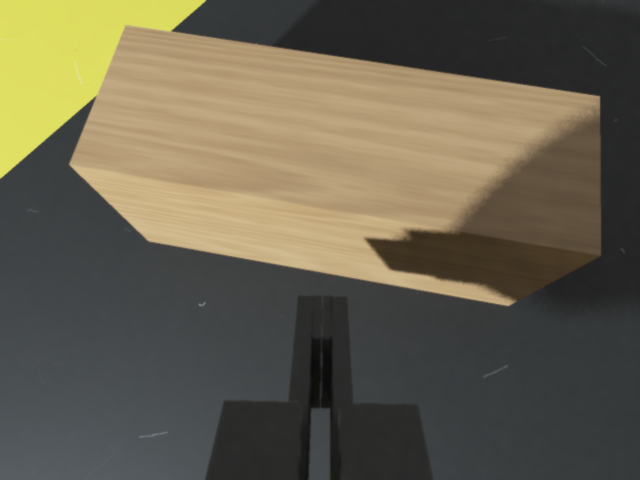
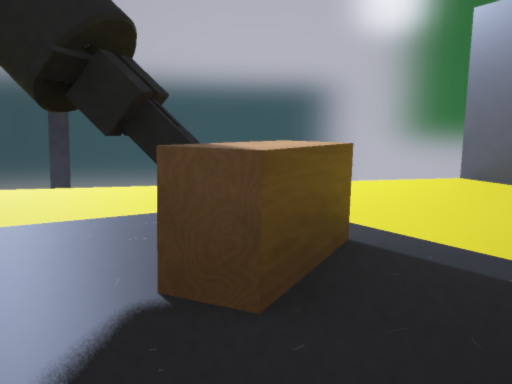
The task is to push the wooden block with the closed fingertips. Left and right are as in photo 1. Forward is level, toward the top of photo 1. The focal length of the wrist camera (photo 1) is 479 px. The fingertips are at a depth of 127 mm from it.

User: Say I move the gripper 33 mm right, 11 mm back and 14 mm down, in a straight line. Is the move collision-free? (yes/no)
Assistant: yes

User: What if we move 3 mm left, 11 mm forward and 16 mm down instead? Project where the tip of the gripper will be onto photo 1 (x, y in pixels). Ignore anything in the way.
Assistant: (313, 301)

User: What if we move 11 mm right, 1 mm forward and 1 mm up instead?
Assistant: (362, 324)
